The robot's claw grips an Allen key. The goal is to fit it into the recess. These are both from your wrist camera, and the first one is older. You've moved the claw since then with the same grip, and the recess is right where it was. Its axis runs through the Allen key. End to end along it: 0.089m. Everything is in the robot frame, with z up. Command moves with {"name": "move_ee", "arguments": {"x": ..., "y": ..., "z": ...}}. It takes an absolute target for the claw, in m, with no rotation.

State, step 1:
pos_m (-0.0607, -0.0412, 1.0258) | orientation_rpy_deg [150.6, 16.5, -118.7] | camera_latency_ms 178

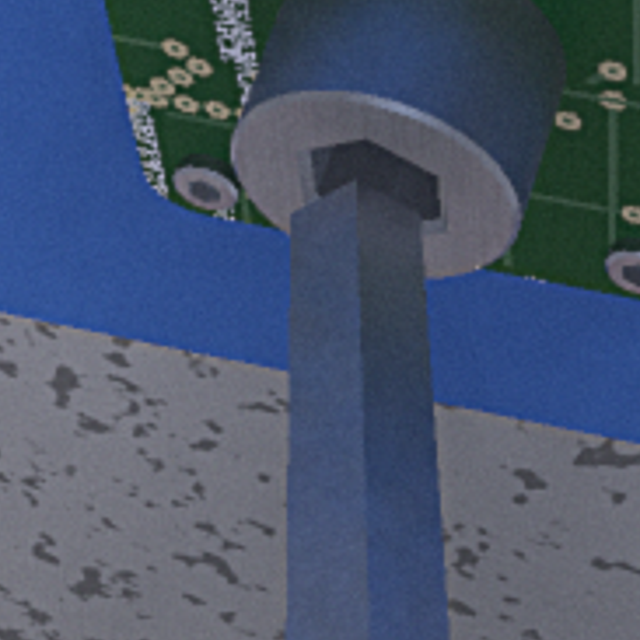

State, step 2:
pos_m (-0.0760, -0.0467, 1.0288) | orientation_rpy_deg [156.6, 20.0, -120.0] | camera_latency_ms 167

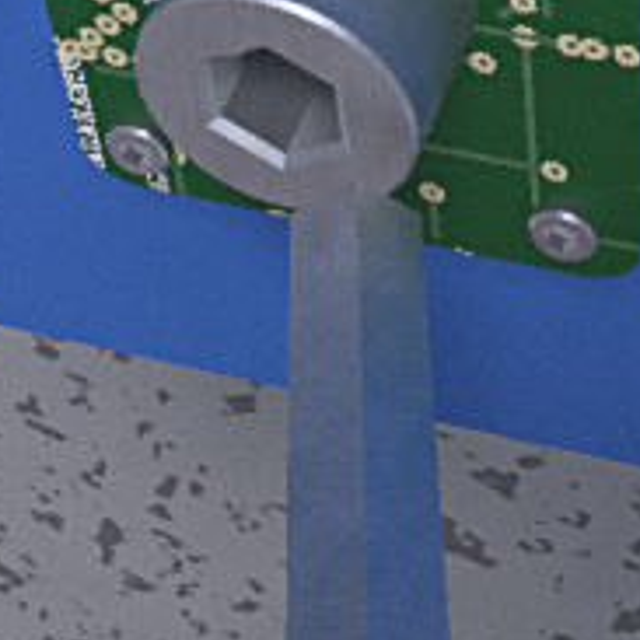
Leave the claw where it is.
{"name": "move_ee", "arguments": {"x": -0.0760, "y": -0.0467, "z": 1.0288}}

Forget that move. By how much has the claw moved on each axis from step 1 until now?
(-0.0153, -0.0055, 0.0030)
